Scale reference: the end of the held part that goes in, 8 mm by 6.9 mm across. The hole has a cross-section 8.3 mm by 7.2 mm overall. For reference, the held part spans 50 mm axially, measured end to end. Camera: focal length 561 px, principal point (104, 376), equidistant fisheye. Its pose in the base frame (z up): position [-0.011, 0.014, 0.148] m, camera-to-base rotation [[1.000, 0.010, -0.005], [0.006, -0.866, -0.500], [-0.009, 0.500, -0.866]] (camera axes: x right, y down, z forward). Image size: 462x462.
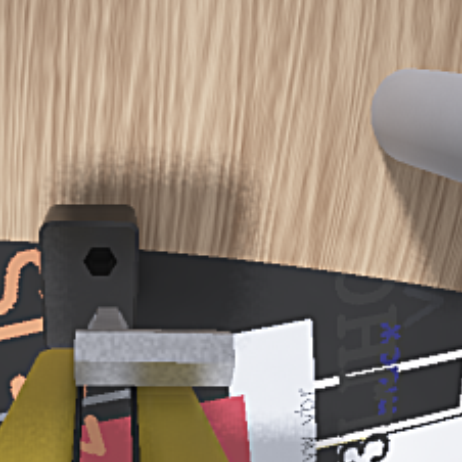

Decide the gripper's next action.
Swing the held part's tail end 19° to the far side, pivoting on its leading end. Move the held part 2.1 mm left and 7.5 mm to the near side. Then push it straight in.

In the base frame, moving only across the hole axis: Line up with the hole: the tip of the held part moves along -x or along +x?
-x

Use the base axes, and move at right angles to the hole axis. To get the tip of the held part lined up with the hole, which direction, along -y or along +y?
+y

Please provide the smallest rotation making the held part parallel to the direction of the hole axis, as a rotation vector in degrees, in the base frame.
[19, 0, 0]

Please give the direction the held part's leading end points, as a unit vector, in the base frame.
[0.00, -0.33, -0.94]
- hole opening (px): (100, 261)
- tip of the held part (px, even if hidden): (108, 323)
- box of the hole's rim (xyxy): [84, 247, 116, 275]
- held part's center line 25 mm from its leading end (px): (107, 337)
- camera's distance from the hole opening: 13.5 cm
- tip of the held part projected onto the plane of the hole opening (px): (108, 290)
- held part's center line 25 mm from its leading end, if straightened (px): (107, 384)
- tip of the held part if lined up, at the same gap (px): (98, 290)
